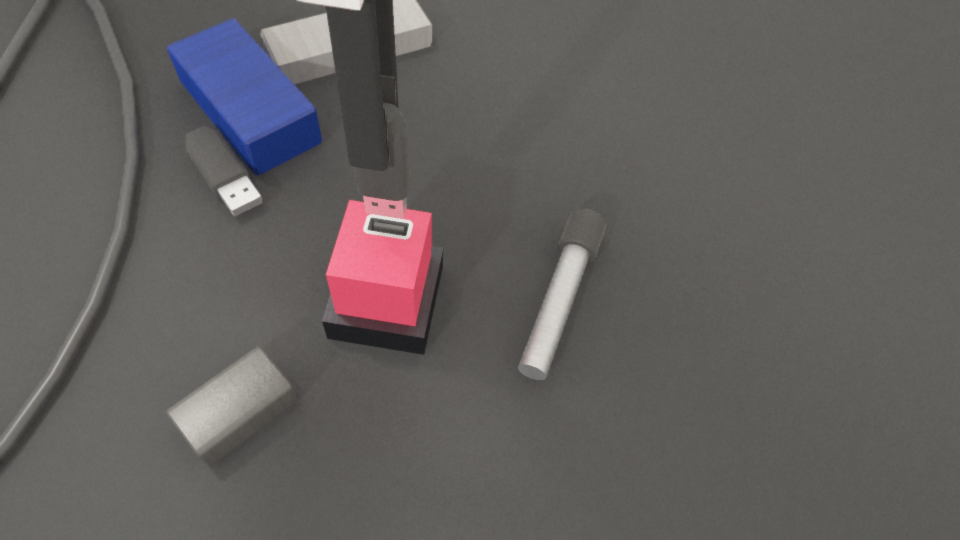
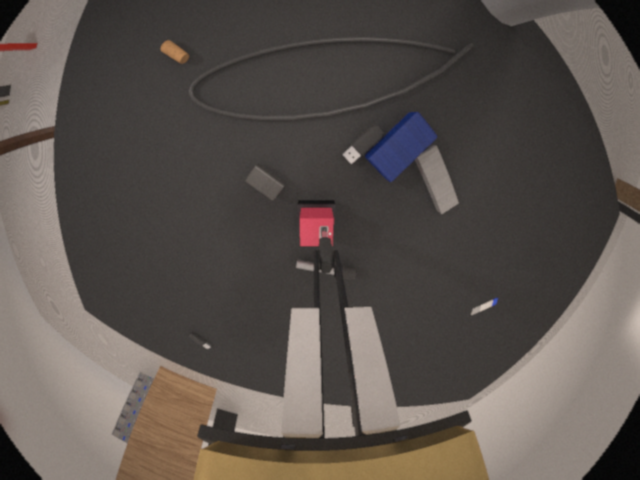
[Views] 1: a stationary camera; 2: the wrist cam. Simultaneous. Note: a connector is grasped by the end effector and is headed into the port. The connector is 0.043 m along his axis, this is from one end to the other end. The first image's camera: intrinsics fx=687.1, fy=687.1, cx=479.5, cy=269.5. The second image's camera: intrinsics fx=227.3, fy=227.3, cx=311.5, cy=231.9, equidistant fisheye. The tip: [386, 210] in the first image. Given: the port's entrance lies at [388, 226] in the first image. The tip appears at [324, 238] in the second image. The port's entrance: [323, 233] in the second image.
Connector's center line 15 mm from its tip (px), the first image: [383, 180]
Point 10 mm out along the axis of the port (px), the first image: [386, 208]
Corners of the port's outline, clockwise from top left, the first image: [370, 217], [409, 223], [406, 236], [366, 230]
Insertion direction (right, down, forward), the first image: [-0.06, 0.52, 0.85]
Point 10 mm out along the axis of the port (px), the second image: [324, 239]
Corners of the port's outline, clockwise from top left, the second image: [321, 227], [327, 227], [326, 240], [320, 240]
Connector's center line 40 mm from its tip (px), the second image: [326, 265]
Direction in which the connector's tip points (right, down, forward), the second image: [0.01, -0.44, 0.90]
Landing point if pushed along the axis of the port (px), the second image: [324, 233]
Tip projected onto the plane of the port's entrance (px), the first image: [387, 226]
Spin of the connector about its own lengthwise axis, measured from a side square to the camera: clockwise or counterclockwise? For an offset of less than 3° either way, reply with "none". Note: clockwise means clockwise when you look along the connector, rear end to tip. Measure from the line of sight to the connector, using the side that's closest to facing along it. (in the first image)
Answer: Clockwise
